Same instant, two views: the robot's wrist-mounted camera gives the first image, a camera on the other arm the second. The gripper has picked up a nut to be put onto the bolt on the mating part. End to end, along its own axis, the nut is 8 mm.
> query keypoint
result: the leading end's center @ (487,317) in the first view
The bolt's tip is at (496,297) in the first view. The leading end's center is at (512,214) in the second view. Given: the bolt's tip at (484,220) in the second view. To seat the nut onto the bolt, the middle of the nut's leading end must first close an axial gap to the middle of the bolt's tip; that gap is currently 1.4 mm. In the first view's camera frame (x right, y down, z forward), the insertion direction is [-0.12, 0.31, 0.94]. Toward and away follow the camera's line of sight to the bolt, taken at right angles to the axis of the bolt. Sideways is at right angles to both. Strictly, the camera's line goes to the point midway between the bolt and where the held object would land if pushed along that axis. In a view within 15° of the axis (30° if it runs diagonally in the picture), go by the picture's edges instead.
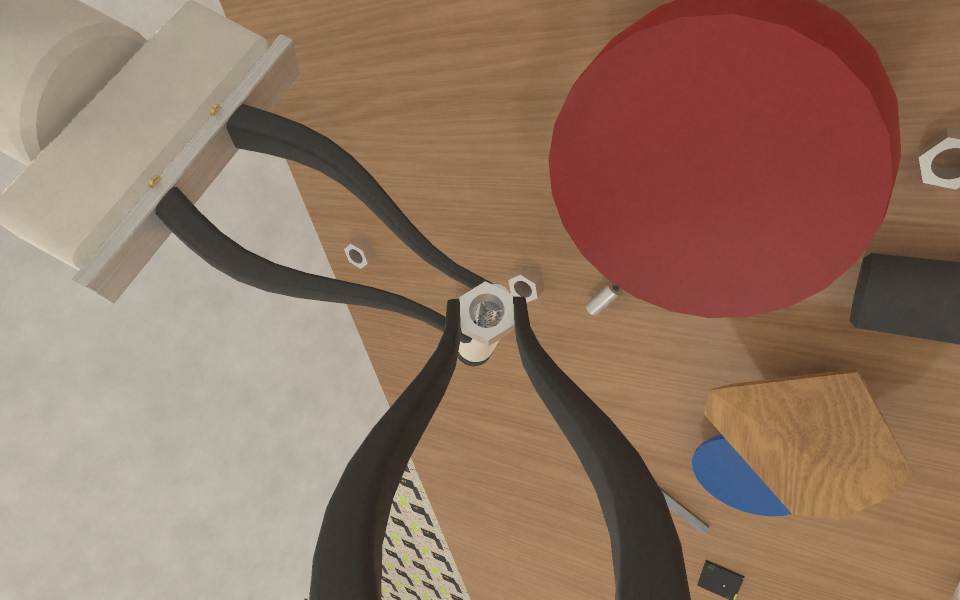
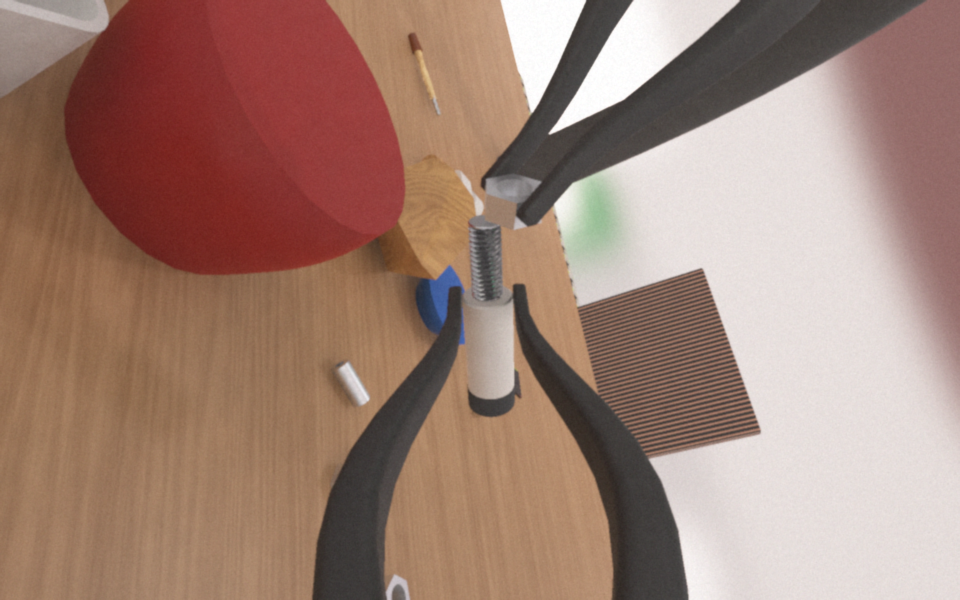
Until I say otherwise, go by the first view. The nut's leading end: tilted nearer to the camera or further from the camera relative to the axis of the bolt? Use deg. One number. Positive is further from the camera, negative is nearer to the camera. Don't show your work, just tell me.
5
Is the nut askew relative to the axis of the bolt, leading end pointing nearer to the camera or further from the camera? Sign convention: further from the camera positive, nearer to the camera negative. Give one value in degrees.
5
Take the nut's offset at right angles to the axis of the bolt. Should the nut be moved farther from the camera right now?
Yes
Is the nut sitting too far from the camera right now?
No
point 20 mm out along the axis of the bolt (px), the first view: (506,274)
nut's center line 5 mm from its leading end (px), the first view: (486,313)
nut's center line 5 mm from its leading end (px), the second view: (513,198)
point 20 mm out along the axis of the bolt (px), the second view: (481,152)
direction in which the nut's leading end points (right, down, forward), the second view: [-0.06, 0.80, 0.60]
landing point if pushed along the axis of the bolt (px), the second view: (512,218)
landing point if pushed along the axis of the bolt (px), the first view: (486,318)
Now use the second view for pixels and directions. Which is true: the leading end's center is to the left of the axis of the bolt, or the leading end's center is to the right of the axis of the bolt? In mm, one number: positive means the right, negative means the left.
8.1
